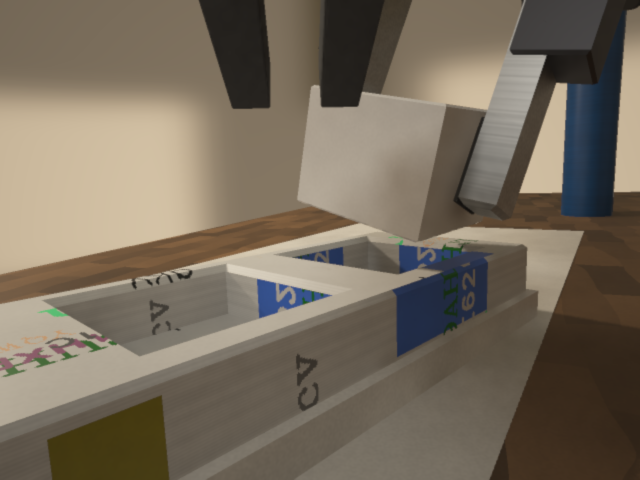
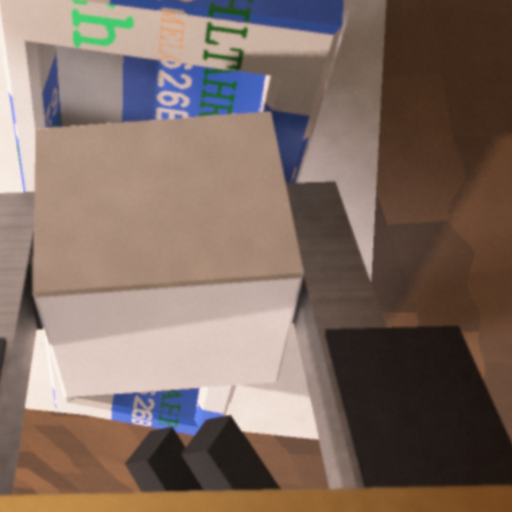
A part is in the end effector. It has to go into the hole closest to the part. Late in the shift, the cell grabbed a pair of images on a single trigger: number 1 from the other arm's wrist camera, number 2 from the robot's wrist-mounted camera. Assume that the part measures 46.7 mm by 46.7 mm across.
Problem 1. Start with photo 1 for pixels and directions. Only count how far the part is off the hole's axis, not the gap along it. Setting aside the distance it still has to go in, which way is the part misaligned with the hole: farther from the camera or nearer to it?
Nearer
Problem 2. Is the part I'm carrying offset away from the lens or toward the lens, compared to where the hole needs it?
It's offset toward the lens.
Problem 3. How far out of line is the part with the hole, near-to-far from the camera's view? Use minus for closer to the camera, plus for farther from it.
-1.2 mm
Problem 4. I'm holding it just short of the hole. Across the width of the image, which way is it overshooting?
To the right.
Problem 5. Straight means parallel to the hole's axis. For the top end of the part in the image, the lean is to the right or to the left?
right
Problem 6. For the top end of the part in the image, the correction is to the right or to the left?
left
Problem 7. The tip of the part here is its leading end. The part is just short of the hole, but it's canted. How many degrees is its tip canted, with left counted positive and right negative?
+10.9°
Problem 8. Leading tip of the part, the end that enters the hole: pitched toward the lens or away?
Away
